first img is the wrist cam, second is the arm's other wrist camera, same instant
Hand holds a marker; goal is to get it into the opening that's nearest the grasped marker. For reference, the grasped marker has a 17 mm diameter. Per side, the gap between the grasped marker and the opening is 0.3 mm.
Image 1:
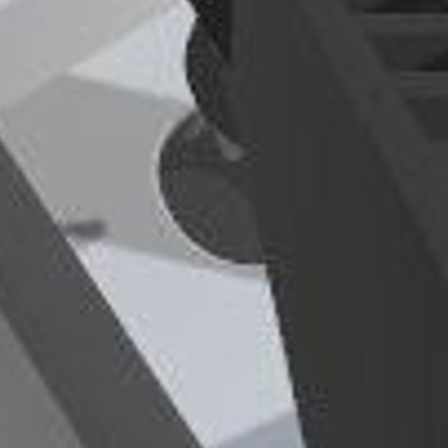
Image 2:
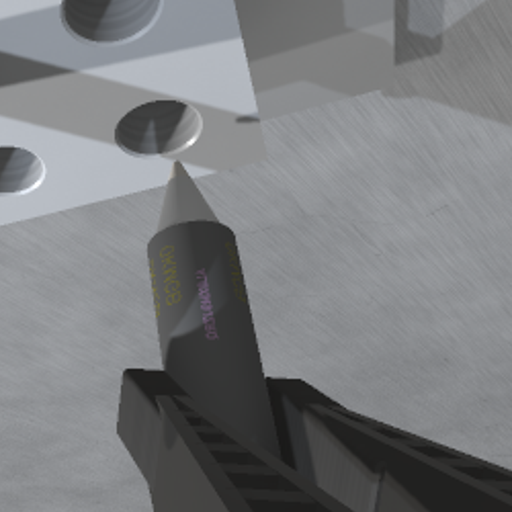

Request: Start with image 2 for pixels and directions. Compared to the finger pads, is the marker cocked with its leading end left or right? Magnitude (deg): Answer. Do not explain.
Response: 1 degree left
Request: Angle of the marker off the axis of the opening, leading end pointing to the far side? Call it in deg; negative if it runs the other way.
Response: -1
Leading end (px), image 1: [230, 152]
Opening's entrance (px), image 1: [237, 180]
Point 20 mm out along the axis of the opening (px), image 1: [281, 114]
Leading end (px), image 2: [176, 163]
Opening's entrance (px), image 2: [158, 130]
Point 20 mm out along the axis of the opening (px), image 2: [168, 202]
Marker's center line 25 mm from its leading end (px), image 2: [193, 262]
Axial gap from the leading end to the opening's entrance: 9.3 mm
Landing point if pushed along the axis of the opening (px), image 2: [171, 131]
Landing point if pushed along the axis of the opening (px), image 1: [211, 181]
